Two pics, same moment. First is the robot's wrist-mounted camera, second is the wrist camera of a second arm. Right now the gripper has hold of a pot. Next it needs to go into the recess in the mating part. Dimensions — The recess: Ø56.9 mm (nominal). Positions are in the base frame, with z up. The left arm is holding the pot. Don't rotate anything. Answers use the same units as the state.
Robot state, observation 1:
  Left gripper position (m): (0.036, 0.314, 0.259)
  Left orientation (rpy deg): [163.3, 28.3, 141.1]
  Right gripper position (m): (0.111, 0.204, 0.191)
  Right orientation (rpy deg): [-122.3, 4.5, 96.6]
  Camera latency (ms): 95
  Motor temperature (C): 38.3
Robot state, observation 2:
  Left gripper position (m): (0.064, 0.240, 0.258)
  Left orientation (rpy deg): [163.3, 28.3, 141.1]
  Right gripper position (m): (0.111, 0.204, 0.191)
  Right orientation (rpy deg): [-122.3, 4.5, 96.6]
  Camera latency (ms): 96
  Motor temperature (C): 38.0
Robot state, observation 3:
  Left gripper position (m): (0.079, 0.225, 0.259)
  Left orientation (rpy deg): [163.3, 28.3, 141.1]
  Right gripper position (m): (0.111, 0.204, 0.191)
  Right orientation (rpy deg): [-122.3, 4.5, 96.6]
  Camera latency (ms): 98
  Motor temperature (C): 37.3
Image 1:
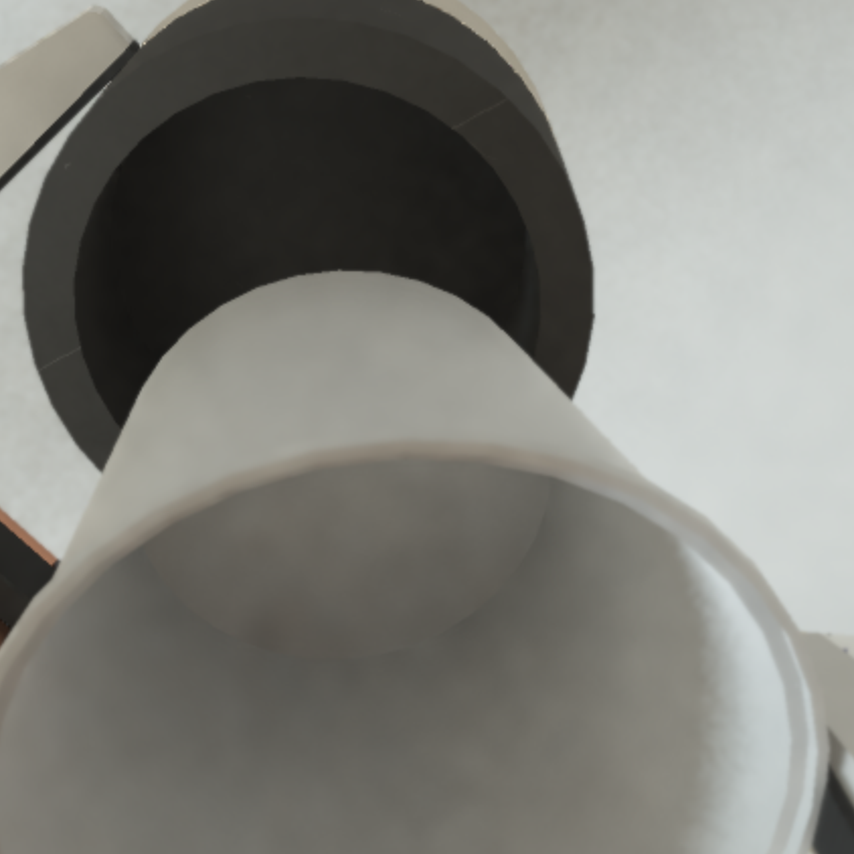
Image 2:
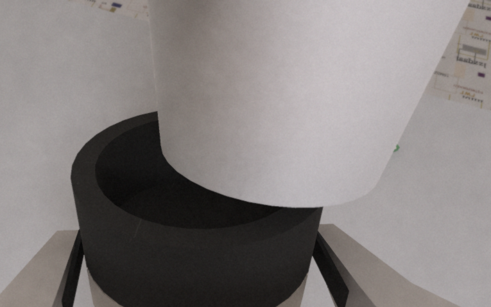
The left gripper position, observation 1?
(0.036, 0.314, 0.259)
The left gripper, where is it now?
(0.079, 0.225, 0.259)
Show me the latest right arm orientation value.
[-122.3, 4.5, 96.6]
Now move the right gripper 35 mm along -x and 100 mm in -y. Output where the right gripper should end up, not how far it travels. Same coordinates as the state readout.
(0.076, 0.104, 0.191)
